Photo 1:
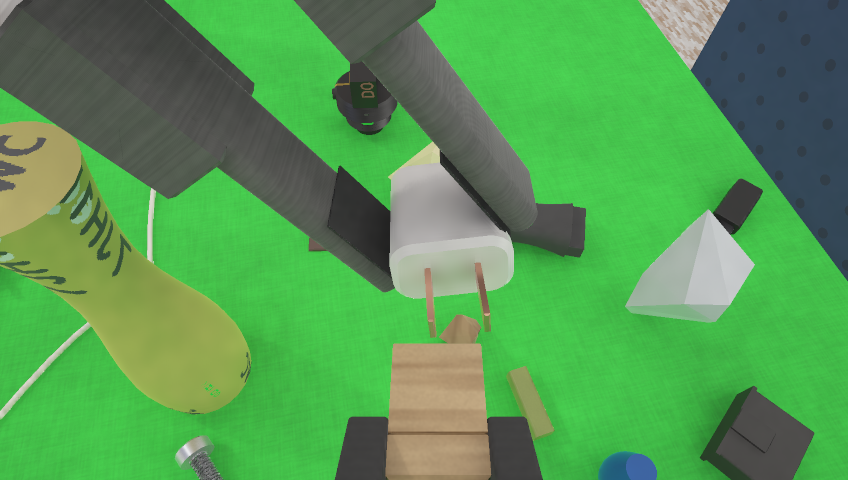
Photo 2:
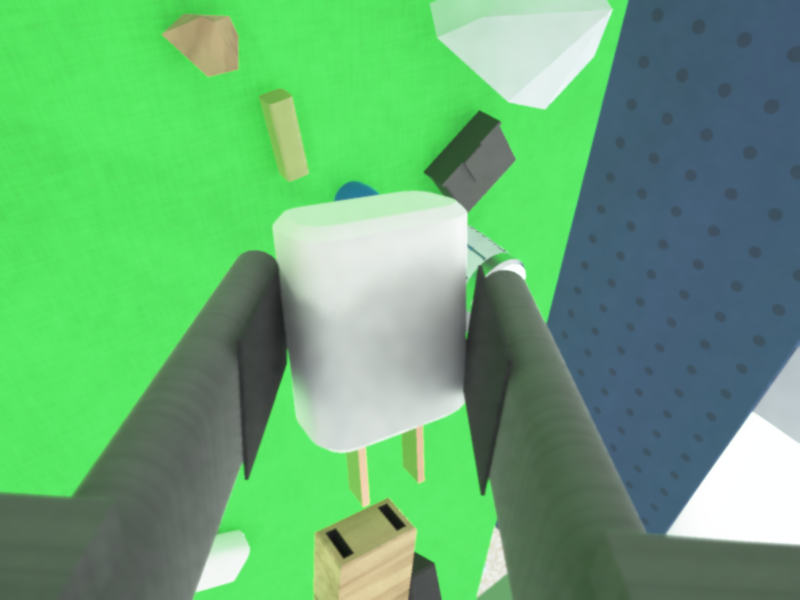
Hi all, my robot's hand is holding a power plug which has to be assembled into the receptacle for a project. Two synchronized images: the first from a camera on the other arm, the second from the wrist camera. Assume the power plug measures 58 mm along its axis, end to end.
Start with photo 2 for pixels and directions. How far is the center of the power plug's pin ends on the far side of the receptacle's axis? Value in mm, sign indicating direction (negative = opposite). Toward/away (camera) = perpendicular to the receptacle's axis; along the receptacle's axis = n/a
+4.3
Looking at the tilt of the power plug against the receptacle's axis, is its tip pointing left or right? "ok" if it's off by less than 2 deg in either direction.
right
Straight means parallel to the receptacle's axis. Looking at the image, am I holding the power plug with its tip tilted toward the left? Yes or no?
No
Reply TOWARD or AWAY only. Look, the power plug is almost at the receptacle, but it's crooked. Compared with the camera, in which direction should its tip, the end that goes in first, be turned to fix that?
AWAY
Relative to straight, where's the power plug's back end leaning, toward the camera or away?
It's leaning away from the camera.
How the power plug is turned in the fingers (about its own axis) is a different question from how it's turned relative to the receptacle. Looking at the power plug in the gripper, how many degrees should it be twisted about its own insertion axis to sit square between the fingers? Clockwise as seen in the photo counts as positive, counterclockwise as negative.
30°
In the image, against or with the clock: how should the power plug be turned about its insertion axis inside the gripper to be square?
with the clock
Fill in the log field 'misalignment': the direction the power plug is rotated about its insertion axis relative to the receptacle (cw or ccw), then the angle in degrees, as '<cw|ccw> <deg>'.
cw 6
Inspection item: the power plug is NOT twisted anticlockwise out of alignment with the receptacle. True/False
True
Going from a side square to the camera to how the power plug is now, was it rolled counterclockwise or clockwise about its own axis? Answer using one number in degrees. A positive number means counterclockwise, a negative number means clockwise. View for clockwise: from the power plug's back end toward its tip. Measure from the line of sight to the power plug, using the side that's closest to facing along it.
+27
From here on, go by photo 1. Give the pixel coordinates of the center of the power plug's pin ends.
x=459, y=326
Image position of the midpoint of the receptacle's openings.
x=436, y=355
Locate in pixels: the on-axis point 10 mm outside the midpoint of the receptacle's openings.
x=436, y=316
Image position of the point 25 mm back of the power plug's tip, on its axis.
x=450, y=254
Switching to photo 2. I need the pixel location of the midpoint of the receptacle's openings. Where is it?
x=366, y=529
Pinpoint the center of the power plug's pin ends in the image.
x=386, y=486
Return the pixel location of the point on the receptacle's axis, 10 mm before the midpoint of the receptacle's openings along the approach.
x=369, y=493
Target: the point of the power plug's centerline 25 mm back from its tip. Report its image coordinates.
x=380, y=379
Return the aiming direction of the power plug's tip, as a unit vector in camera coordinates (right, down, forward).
[0.04, 0.93, 0.37]
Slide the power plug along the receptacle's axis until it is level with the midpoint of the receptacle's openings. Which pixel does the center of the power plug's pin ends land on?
x=384, y=514
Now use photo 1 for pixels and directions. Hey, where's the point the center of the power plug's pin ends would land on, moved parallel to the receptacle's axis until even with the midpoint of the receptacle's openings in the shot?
x=461, y=358
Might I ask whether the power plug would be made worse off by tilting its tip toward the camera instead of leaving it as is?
Yes
